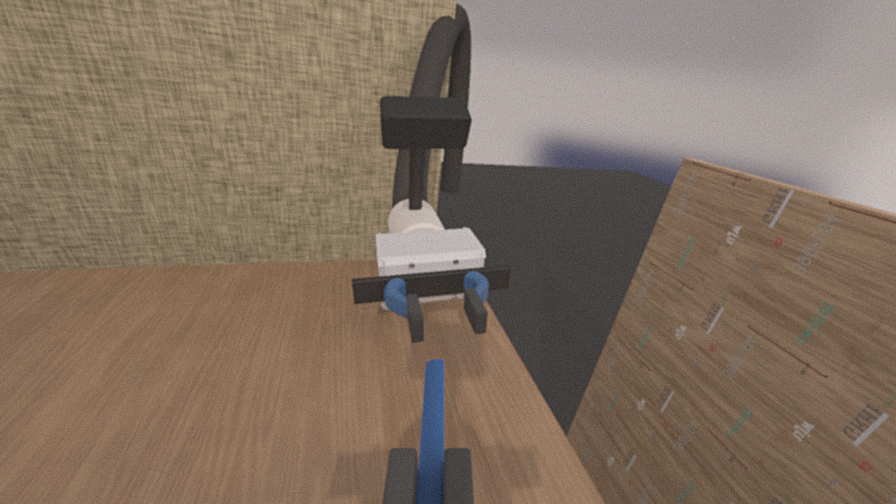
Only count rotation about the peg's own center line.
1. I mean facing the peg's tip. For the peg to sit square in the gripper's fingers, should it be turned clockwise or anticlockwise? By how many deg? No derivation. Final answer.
Anticlockwise, 19 deg
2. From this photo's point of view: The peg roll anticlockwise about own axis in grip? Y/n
Yes
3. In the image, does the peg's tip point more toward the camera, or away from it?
Away
